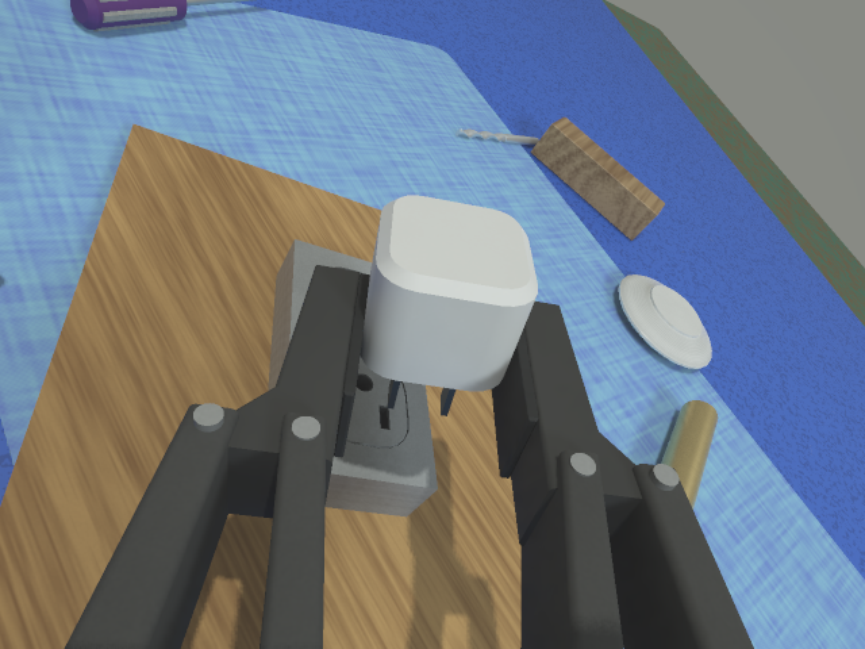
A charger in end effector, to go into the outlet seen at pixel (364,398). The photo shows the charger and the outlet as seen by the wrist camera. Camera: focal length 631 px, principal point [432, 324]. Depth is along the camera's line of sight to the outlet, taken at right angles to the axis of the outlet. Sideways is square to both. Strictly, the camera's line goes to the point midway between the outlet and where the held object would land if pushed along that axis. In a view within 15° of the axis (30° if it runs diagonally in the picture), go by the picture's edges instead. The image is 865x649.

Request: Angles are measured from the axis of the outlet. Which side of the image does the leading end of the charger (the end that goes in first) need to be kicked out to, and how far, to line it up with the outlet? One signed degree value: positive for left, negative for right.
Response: 17°

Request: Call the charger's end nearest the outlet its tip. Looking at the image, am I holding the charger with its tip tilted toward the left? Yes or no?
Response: No

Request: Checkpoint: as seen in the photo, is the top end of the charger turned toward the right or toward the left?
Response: left

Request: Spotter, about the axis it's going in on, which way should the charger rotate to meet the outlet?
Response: Counterclockwise

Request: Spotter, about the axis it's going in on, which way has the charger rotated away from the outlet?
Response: Clockwise

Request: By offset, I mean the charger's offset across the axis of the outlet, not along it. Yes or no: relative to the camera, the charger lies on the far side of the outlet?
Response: No

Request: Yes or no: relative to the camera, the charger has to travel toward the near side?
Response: No

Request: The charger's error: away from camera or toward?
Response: Toward the camera.
